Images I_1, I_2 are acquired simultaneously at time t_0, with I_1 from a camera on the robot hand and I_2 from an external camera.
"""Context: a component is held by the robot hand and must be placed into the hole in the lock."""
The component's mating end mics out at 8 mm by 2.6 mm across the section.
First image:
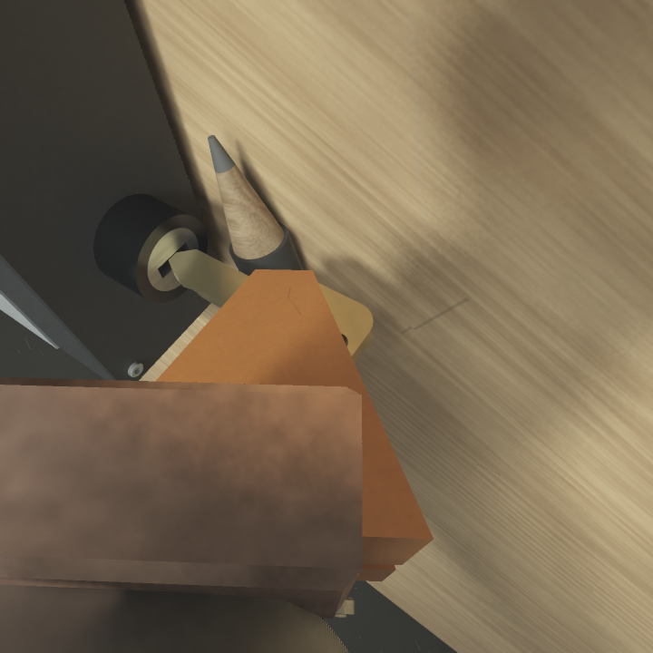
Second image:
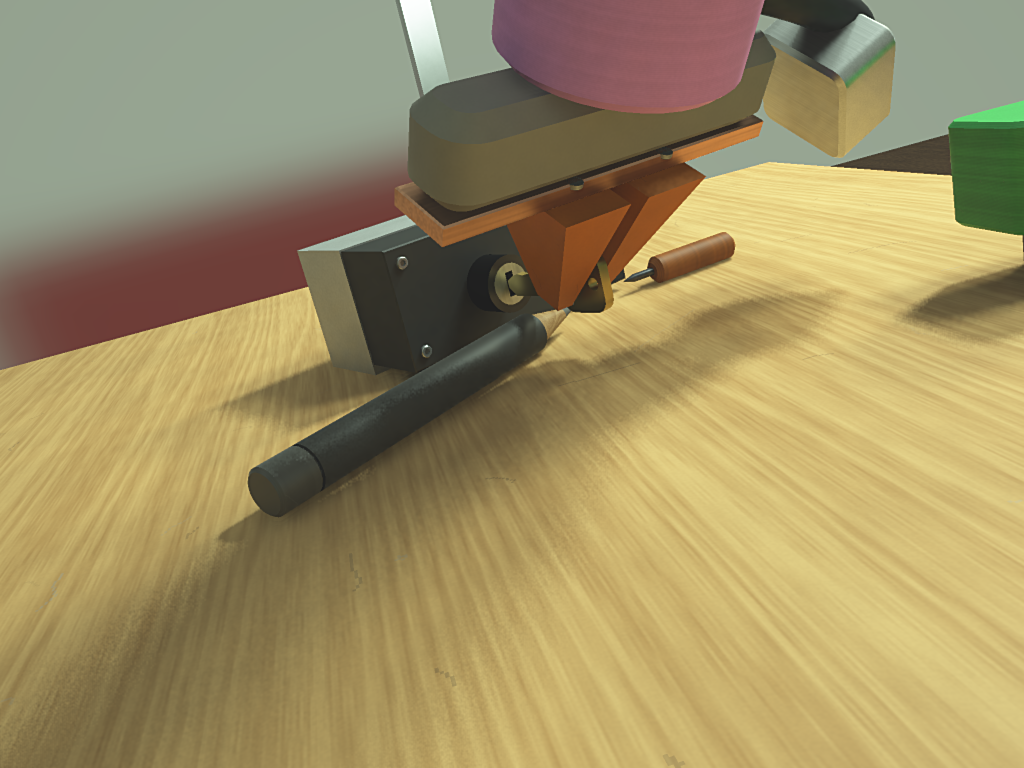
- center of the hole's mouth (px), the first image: [174, 260]
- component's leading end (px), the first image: [174, 260]
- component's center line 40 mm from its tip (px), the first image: [335, 347]
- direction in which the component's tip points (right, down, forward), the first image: [-0.82, -0.43, 0.37]
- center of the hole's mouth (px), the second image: [511, 283]
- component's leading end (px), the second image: [511, 283]
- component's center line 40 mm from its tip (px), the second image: [596, 282]
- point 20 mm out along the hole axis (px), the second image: [549, 285]
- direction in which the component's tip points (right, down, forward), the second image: [-0.64, -0.08, 0.76]
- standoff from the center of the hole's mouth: 0.2 mm
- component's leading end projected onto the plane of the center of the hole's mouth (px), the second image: [511, 283]
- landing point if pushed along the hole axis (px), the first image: [173, 260]
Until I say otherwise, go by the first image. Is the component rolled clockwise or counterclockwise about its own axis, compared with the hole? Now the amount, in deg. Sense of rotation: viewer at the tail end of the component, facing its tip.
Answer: 0°
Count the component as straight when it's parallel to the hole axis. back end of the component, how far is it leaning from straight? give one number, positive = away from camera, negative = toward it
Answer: -2°
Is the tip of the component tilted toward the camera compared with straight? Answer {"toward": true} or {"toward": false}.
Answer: {"toward": false}
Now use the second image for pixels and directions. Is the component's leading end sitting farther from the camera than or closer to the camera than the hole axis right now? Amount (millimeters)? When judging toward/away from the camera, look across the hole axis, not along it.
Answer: 0.0 mm
